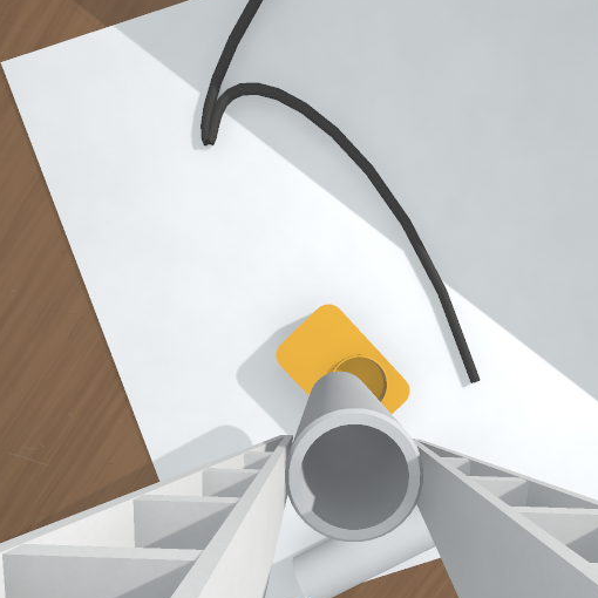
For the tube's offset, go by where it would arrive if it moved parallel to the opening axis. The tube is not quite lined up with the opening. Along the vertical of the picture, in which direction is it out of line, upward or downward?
Downward
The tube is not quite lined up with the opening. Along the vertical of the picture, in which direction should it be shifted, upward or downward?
Upward
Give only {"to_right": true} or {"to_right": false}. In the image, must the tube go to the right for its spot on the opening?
{"to_right": true}
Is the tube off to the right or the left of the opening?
It's off to the left.
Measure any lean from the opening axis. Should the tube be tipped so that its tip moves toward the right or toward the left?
Its tip should move toward the left.
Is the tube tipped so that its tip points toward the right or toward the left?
Its tip points toward the right.
